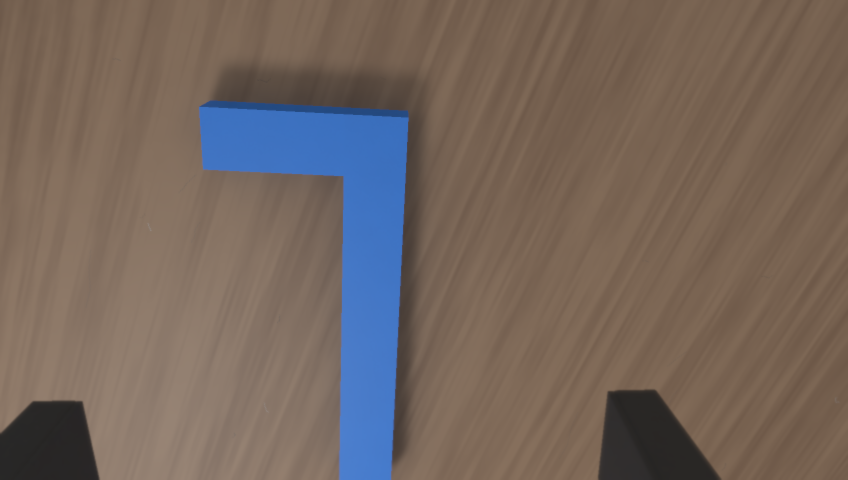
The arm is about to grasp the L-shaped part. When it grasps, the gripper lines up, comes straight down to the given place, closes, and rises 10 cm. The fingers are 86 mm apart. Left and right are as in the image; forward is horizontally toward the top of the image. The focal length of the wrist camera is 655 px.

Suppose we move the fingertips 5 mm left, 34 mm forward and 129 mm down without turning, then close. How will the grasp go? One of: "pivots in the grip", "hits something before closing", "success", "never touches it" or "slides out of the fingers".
hits something before closing
